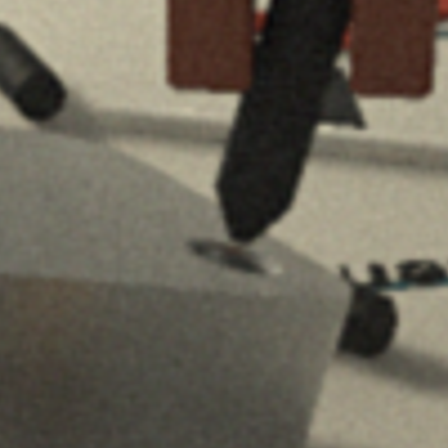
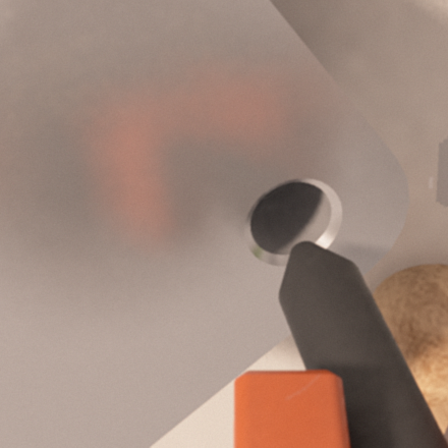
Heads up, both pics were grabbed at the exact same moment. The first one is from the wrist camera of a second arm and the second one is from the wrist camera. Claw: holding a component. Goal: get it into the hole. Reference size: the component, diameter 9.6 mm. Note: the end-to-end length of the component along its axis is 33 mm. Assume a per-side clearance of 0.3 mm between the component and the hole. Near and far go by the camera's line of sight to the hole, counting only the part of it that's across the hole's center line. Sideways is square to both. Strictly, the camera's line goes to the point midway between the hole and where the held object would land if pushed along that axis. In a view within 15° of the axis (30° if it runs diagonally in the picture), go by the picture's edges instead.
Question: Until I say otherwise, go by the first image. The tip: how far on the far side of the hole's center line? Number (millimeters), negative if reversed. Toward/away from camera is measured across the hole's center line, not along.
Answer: -2
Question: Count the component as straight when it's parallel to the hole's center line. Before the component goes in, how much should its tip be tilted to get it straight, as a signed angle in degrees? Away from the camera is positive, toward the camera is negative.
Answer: -12°
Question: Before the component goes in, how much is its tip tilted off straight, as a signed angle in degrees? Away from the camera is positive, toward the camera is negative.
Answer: +12°
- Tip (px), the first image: (240, 238)
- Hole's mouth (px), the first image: (232, 256)
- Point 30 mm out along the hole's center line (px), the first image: (303, 15)
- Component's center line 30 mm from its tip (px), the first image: (310, 6)
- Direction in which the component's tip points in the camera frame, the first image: [-0.28, 0.88, 0.38]
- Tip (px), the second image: (302, 250)
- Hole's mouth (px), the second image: (293, 223)
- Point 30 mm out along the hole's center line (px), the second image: (407, 408)
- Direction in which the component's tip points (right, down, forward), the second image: [-0.25, -0.65, 0.72]
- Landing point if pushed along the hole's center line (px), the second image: (295, 237)
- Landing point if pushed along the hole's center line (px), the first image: (233, 260)
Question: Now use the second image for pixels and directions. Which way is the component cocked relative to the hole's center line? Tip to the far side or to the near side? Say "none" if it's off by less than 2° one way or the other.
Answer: Near side
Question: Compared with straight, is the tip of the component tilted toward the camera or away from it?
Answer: The tip is tilted 10° toward the camera.
